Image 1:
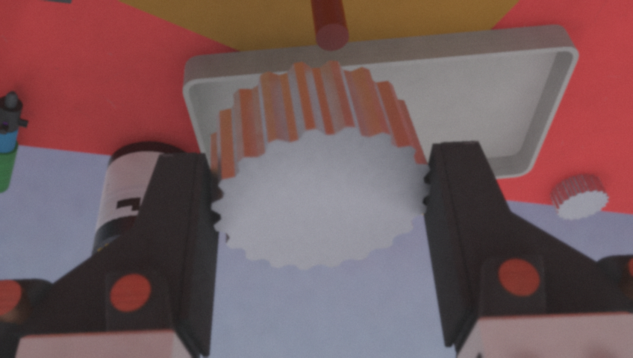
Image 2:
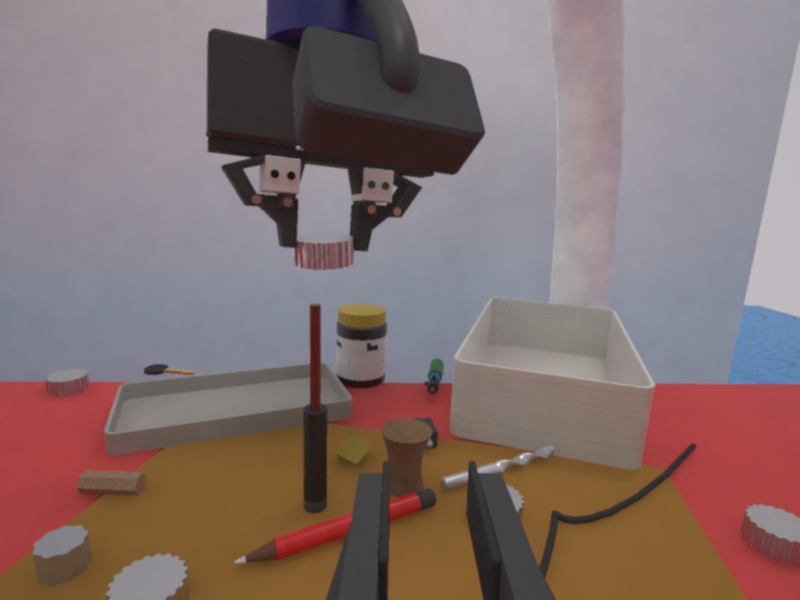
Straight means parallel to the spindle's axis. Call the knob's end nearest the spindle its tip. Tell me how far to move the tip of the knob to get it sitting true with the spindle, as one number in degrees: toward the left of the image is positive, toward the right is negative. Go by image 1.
-3°
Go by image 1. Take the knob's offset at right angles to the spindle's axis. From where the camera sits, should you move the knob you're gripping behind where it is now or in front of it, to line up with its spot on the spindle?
In front
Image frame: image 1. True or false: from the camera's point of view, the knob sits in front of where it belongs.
False
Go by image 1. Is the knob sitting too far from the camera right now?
Yes
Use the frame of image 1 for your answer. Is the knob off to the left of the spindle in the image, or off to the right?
It's off to the left.
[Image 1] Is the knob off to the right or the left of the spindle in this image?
The left
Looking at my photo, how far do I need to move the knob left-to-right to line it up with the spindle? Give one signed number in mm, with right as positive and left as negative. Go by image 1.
+6.1 mm
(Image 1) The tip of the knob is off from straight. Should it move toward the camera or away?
toward
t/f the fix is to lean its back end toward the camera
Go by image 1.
false
